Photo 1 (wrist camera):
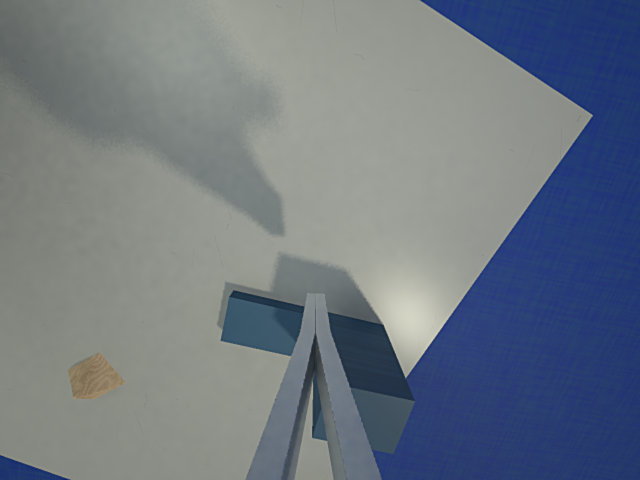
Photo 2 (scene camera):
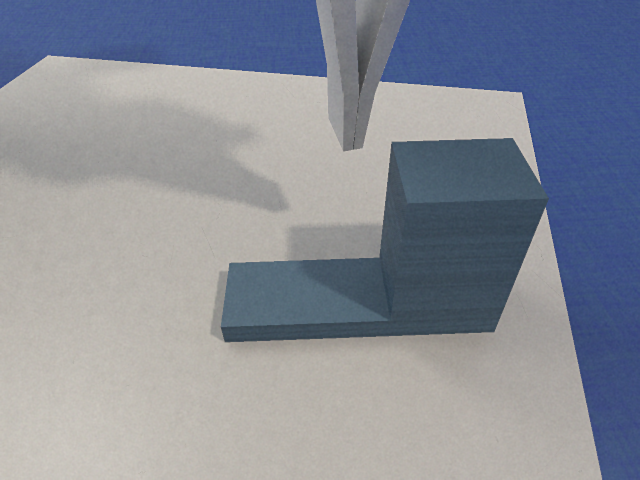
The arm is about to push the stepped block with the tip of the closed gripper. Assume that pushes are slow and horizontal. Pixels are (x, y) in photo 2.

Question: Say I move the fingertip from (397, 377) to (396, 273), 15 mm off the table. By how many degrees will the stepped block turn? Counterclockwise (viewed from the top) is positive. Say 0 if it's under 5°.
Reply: -34
